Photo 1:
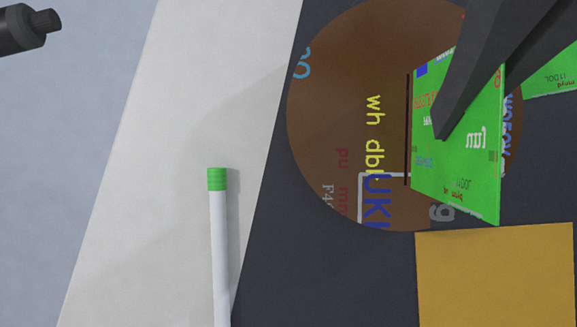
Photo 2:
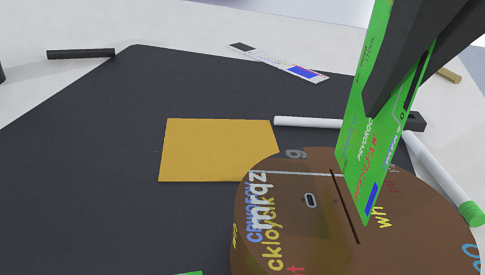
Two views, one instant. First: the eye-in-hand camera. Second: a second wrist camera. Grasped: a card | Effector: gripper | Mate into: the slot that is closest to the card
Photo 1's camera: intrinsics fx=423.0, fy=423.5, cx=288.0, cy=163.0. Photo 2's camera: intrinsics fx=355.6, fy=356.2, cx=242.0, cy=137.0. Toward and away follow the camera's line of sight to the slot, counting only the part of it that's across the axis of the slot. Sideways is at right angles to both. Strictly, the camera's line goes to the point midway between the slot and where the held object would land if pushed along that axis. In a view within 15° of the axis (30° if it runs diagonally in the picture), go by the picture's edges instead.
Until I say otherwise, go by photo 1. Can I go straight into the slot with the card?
Yes. It's lined up and straight, so guide it straight in.
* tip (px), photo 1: (412, 129)
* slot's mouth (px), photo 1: (407, 130)
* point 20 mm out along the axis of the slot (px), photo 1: (418, 129)
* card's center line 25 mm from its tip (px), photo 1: (429, 128)
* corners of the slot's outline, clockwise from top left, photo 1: (407, 76), (409, 76), (407, 183), (404, 183)
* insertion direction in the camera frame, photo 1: [0.03, -0.07, 1.00]
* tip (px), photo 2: (348, 185)
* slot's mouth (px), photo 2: (343, 201)
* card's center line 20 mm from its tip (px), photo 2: (358, 152)
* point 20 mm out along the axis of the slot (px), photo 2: (352, 170)
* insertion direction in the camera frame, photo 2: [-0.08, 0.84, 0.54]
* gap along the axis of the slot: 11 mm
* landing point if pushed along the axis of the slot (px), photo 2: (343, 201)
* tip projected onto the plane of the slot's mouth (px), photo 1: (407, 130)

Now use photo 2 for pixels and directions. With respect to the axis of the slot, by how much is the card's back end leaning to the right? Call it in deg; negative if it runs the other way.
0.1
